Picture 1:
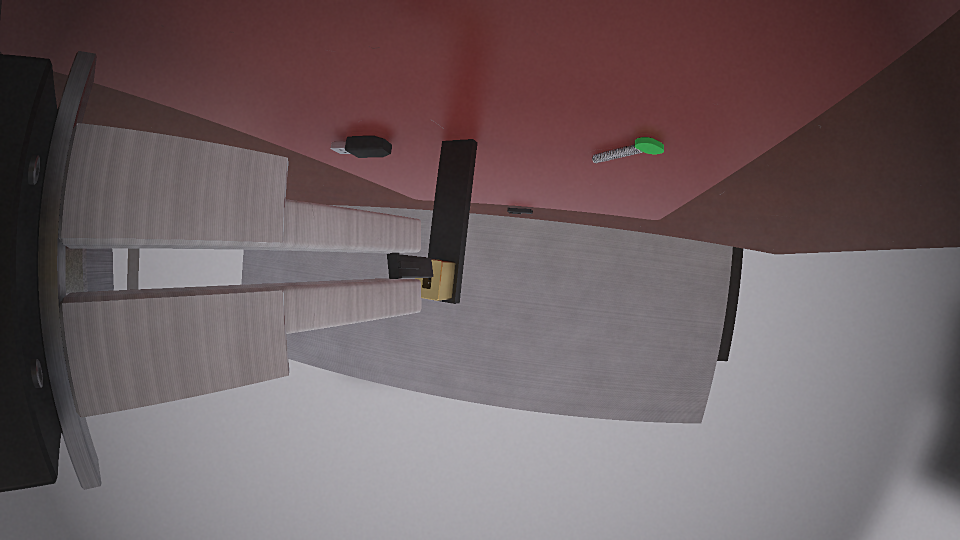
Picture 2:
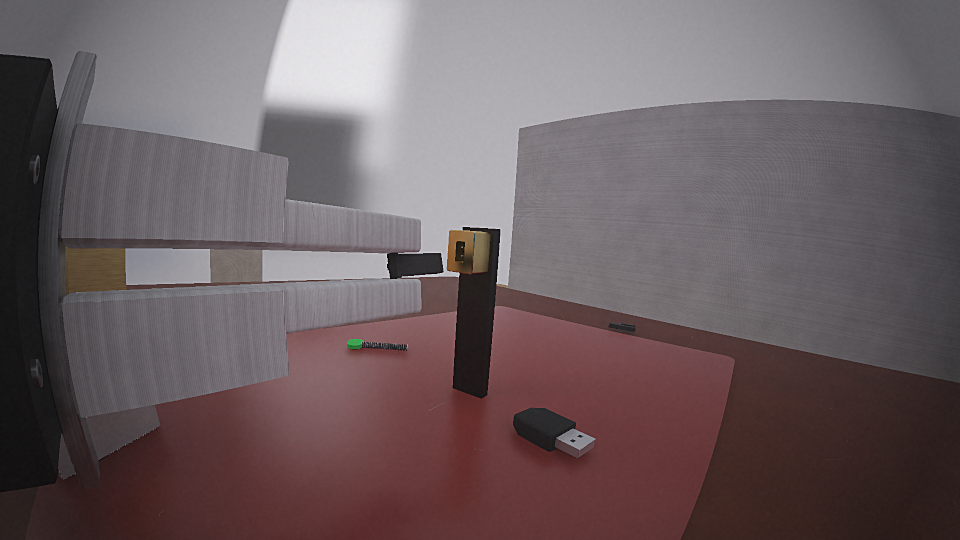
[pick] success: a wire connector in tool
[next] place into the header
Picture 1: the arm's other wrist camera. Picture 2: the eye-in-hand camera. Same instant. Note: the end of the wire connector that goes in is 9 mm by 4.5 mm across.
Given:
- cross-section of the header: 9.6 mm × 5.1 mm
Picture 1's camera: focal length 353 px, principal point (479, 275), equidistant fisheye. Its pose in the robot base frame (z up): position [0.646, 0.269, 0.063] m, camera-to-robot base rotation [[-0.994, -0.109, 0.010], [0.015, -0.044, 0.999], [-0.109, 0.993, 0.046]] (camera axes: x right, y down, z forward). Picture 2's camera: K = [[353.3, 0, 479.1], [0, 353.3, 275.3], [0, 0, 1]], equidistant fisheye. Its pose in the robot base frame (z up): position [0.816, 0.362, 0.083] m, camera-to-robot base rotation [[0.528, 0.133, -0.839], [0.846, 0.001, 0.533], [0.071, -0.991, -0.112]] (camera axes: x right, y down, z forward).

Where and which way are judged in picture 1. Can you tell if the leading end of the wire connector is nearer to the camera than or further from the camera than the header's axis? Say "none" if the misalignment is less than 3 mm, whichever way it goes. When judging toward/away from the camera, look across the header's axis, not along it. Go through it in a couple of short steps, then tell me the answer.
Picture 1: tip at (428, 268), header at (427, 278)
Picture 2: tip at (439, 263), header at (459, 251)
Let g be the gap along the axis, d the offset away from picture 1's camera, and s the offset downward in picture 1
s ≈ -5.3 mm
In picture 1 it looks -0.7 mm out along the axis: 0.54 g + 0.84 d + 0.02 s = -0.7
In picture 2 it looks 9.4 mm out along the axis: 0.61 g - 0.79 d + 0.02 s = 9.4
Solving: g = 8.0 mm, d = -5.9 mm
Final answer: Nearer

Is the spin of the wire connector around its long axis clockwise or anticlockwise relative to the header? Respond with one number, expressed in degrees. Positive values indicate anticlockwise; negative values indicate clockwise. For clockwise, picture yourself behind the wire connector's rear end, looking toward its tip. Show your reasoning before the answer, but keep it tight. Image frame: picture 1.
Across its tip, its midline runs from (427, 258) to (429, 277)
Matched to the header, that would run from (429, 258) to (427, 277)
So it's rolled about 15° anticlockwise
Final answer: 15

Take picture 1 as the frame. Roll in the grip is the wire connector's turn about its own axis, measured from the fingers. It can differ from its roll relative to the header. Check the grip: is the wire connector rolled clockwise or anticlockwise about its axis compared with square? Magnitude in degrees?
9 deg anticlockwise

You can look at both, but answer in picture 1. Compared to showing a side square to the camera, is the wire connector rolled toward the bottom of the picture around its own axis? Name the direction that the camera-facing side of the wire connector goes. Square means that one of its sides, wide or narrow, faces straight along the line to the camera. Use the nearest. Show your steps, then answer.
Across its tip, its midline runs from (427, 258) to (429, 277)
Square to the camera, that would run from (429, 258) to (428, 277)
So it's rolled about 12° toward the top of the picture
Final answer: No

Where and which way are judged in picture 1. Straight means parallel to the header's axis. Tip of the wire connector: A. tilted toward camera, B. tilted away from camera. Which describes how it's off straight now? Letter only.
B

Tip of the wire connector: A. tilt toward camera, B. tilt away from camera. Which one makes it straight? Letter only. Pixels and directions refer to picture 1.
A
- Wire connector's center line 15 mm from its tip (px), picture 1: (410, 266)
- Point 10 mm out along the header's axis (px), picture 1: (415, 279)
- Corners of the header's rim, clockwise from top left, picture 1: (423, 268), (432, 269), (430, 289), (421, 287)
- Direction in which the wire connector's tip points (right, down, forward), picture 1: [0.38, 0.01, 0.92]
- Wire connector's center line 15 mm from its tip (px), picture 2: (415, 264)
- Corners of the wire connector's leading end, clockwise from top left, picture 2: (434, 254), (441, 252), (444, 272), (437, 273)
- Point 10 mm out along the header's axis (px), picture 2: (446, 251)
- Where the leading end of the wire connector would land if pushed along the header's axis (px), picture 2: (450, 262)
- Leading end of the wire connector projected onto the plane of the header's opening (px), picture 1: (437, 268)
